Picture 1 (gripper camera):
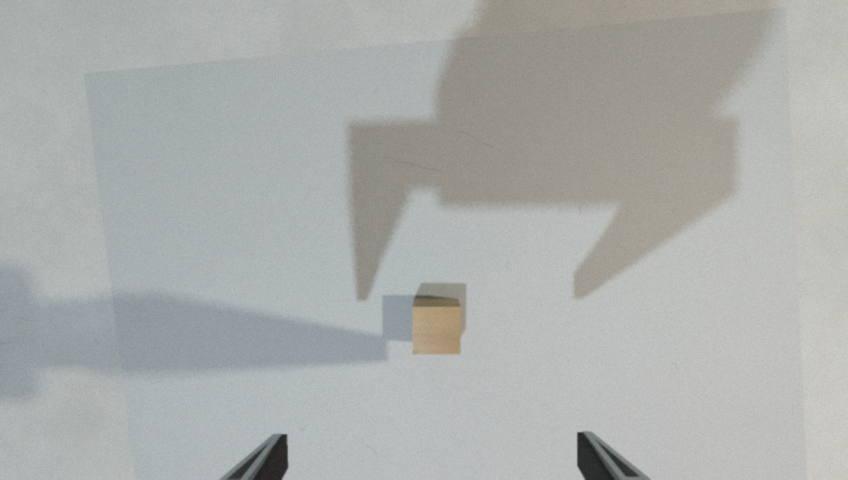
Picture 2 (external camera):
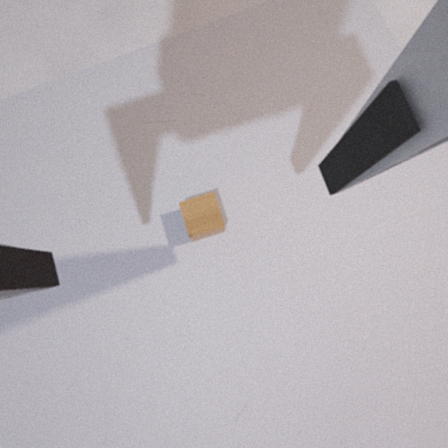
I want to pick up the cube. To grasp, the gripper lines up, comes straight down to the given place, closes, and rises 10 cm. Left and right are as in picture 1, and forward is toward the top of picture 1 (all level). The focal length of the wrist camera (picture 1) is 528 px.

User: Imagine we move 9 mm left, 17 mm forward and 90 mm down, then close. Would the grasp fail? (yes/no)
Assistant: no

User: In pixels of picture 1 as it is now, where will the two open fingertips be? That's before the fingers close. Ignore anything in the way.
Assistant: (320, 326) and (504, 324)

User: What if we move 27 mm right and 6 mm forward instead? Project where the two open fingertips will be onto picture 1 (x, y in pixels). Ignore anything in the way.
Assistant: (379, 430) and (669, 428)

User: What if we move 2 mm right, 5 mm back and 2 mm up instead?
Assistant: (293, 471) and (585, 469)

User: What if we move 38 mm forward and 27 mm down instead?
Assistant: (307, 306) and (556, 303)

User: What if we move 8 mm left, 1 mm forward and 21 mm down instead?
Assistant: (281, 418) and (535, 416)

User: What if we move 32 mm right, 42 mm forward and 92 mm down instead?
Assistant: (408, 271) and (592, 269)

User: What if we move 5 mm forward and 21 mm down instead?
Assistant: (304, 406) and (559, 404)

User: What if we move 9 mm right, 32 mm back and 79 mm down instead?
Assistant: (356, 439) and (546, 437)
